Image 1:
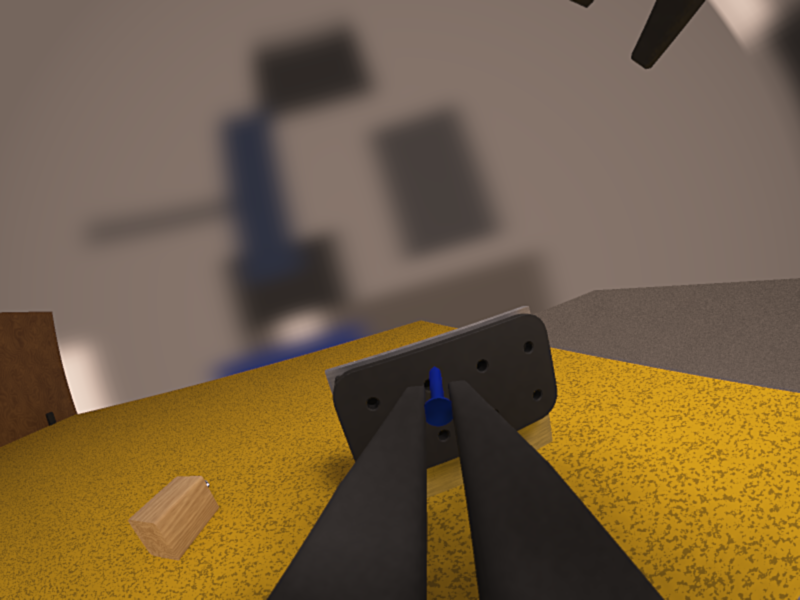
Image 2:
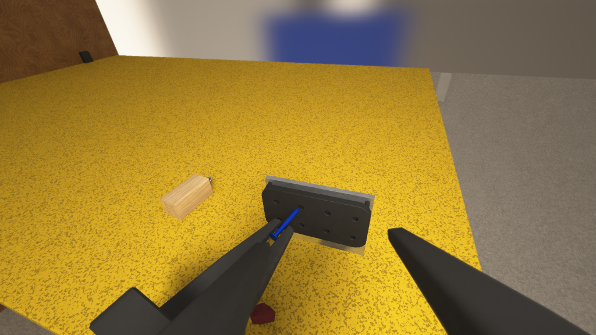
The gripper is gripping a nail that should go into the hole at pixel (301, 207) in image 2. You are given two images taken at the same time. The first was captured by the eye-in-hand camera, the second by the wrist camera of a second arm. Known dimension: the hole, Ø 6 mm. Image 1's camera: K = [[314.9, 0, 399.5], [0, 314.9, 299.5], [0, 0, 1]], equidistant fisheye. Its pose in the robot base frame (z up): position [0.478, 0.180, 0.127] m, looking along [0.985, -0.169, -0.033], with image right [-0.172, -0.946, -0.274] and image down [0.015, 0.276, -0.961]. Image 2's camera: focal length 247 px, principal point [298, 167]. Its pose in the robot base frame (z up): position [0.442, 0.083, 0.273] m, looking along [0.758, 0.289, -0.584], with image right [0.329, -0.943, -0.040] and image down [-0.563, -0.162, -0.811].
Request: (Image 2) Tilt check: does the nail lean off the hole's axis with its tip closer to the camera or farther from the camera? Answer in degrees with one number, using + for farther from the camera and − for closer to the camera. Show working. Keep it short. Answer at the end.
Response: Tip at [299, 207]
30 mm back along its center line: [282, 227]
If it were straight, that would be at [289, 228]
The difference has a component of 3.1 px farther from the camera
At about 0.63 px/mm, that's 3.1 / 0.63 = 4.9 mm
Its back end leans asin(4.9 / 30) = 9° that way, so its tip points closer to the camera
Answer: -9

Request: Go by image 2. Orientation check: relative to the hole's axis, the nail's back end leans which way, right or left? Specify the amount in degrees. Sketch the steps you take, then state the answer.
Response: Tip at [299, 207]
30 mm back along its center line: [282, 227]
If it were straight, that would be at [289, 228]
The difference has a component of 7.1 px left
At about 1.04 px/mm, that's 7.1 / 1.04 = 6.8 mm
Its back end leans asin(6.8 / 30) = 13° that way, so its tip points right
Answer: 13° left

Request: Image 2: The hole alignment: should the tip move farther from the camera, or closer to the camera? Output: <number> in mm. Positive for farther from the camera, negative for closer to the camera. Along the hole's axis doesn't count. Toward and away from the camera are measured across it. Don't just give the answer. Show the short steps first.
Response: Image 2: tip at [299, 207], hole at [301, 207]
Image 1: tip at [434, 367], hole at [429, 385]
Let g be the gap along the axis, d the offset away from image 2's camera, and s the offset to the right in image 2
s ≈ -1.4 mm
In image 2 it looks 0.0 mm out along the axis: 0.75 g + 0.66 d = 0.0
In image 1 it looks -7.6 mm across the axis (down is positive): 0.75 d - 0.66 s = -7.6
Solving: g = 10.0 mm, d = -11.4 mm
Answer: 11.4
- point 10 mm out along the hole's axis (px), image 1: [435, 390]
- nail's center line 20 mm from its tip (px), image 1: [436, 384]
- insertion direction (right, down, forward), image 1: [-0.17, 0.02, 0.99]
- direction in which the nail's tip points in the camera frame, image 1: [0.07, -0.14, 0.99]
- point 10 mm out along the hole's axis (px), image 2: [298, 213]
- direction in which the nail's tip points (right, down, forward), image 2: [0.57, -0.56, 0.60]
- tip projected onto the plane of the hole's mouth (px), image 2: [302, 200]
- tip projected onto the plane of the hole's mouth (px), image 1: [428, 363]

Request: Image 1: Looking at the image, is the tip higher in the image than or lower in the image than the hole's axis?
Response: higher

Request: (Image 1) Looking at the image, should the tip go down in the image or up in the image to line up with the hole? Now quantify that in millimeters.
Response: 11.3 mm down
